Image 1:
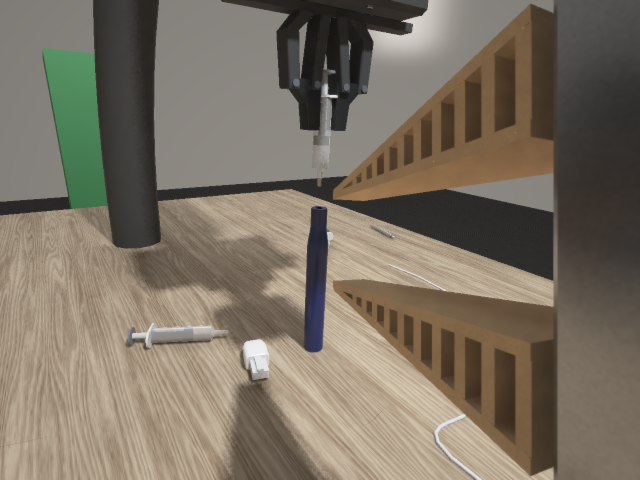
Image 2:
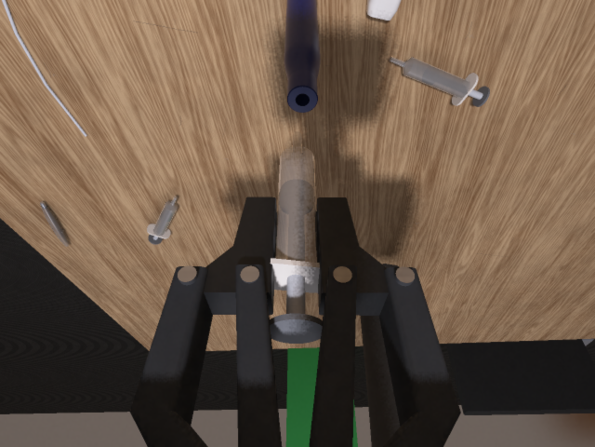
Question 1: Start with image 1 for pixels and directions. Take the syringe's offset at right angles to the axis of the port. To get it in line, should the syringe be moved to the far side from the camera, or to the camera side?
To the camera side, 5 mm.

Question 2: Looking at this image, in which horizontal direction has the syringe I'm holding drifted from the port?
To the left.
